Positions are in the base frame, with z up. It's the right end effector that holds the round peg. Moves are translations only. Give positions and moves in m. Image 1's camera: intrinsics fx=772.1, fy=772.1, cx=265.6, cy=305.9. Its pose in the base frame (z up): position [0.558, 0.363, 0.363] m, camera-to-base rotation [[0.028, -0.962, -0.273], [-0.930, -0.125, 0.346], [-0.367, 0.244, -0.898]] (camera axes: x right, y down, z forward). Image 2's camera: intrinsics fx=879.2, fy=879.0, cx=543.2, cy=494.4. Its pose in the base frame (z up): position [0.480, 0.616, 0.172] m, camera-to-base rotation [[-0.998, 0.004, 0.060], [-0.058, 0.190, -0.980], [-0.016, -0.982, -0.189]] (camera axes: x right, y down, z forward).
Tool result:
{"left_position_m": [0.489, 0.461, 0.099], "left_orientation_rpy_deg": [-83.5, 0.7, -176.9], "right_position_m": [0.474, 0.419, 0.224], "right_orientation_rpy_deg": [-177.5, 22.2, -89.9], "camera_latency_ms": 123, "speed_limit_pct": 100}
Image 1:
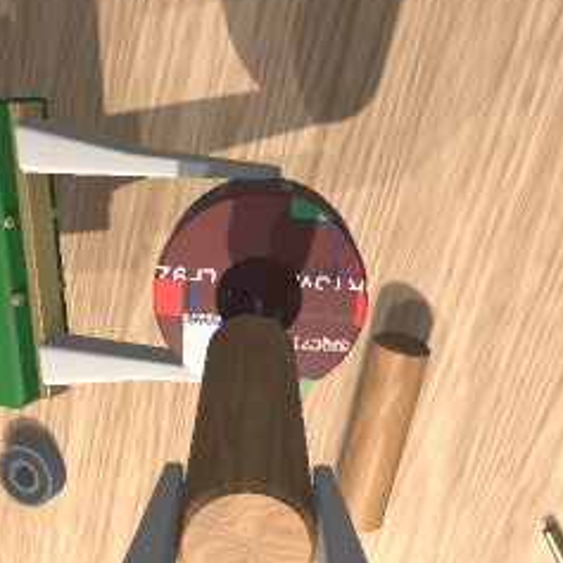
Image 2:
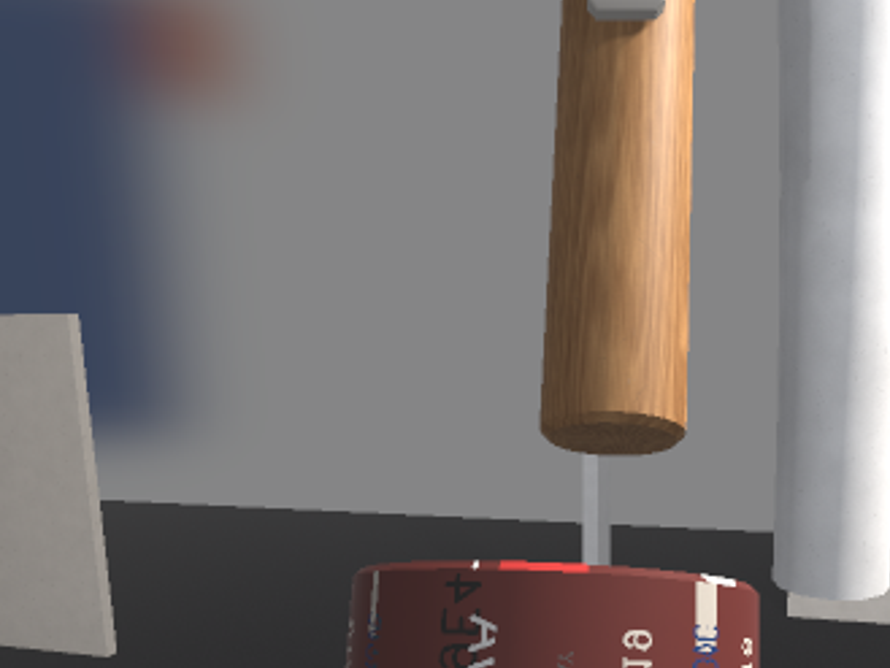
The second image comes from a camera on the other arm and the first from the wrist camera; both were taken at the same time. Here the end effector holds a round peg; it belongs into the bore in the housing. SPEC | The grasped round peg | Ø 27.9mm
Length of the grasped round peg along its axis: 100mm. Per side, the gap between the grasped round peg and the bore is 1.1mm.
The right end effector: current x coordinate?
0.474 m
